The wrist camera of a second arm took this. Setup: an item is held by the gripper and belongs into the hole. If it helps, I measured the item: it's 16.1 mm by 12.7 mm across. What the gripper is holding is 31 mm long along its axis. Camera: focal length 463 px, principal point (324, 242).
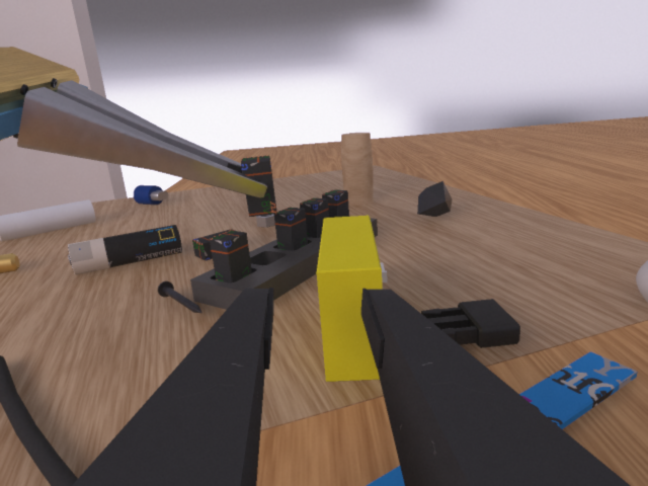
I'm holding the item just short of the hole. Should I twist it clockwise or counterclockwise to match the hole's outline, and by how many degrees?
Counterclockwise, 50 degrees.
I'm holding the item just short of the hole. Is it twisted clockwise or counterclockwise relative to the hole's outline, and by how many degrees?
Clockwise, 50 degrees.
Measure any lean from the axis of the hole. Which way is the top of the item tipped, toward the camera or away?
toward
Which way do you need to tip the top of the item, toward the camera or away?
away
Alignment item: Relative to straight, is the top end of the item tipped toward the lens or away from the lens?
The top end is tipped 7° toward the lens.
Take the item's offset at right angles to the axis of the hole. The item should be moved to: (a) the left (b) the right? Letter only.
a
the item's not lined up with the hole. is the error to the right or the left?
to the right
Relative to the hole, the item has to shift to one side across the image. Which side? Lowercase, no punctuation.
left
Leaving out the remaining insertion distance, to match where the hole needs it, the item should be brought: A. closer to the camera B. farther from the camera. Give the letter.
A
